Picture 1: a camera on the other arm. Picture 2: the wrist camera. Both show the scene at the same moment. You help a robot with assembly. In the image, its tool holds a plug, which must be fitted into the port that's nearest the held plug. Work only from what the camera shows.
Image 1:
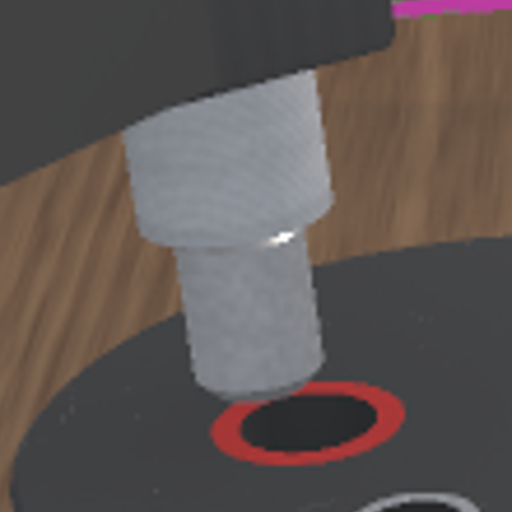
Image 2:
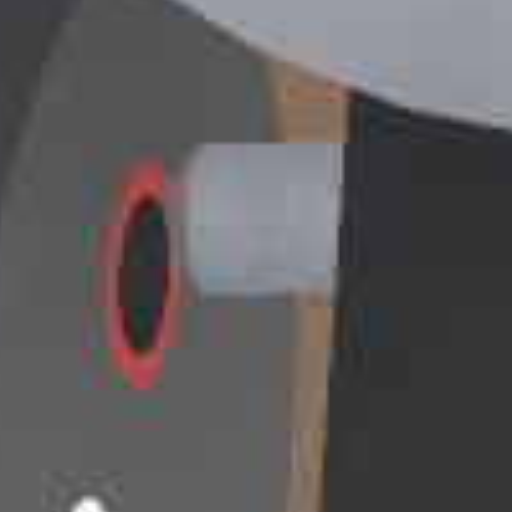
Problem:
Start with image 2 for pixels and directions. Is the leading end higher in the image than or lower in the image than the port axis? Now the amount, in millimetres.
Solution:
Higher, 3.6 mm
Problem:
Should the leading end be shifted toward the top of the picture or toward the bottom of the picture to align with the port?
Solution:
Down
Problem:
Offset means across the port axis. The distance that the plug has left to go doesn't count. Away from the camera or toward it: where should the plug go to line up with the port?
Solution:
Away from it
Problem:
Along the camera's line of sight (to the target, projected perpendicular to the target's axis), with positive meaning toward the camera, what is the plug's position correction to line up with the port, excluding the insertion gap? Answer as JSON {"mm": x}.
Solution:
{"mm": -0.8}
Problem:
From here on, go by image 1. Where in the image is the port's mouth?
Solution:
(308, 422)
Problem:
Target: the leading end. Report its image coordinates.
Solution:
(261, 385)
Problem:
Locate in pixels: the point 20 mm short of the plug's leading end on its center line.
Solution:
(223, 138)
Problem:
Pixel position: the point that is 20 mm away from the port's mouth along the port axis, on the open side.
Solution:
(277, 179)
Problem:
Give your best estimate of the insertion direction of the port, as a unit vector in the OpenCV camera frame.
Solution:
[0.14, 0.93, 0.35]
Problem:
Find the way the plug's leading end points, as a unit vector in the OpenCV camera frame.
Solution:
[0.16, 0.94, 0.30]
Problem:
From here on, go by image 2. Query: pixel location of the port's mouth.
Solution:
(144, 275)
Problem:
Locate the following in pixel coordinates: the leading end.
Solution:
(183, 220)
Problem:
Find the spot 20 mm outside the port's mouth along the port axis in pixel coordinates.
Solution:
(449, 282)
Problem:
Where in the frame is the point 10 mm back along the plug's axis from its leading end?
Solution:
(337, 215)
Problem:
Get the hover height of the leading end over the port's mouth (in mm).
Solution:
2.6 mm
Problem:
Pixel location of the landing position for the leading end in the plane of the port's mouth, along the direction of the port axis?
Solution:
(143, 219)
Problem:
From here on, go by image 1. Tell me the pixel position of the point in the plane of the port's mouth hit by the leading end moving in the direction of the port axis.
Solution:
(265, 416)
